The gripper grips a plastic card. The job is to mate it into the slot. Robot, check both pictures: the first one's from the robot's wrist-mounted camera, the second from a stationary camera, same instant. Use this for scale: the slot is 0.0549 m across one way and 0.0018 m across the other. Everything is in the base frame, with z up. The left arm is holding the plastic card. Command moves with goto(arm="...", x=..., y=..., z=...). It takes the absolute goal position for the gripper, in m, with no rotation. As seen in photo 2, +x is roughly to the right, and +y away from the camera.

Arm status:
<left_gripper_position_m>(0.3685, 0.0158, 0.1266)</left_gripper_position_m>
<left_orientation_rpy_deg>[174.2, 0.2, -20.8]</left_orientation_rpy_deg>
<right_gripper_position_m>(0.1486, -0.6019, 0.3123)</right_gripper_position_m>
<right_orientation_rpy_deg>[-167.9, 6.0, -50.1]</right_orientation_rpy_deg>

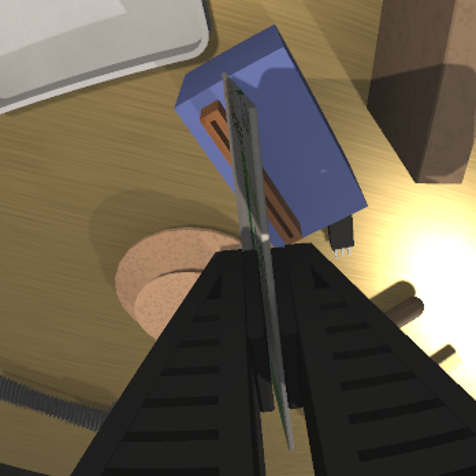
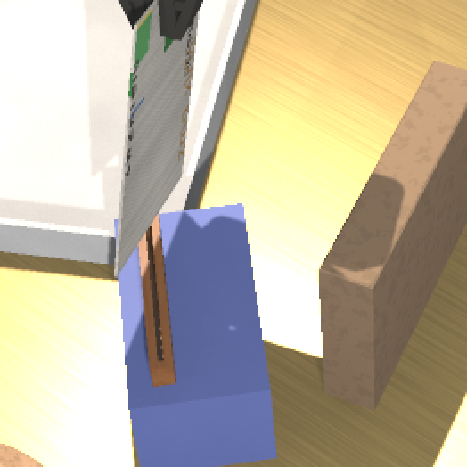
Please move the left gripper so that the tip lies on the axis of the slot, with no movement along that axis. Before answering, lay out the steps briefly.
Now at (0.3685, 0.0158, 0.1266)
Move by (0.0005, -0.0162, 0.0000)
x: 0.3685 + 0.0005 = 0.3690
y: 0.0158 - 0.0162 = -0.0004
z: 0.1266 + 0.0000 = 0.1266
Answer: goto(arm="left", x=0.3690, y=-0.0004, z=0.1266)
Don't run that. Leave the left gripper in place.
goto(arm="left", x=0.3685, y=0.0158, z=0.1266)
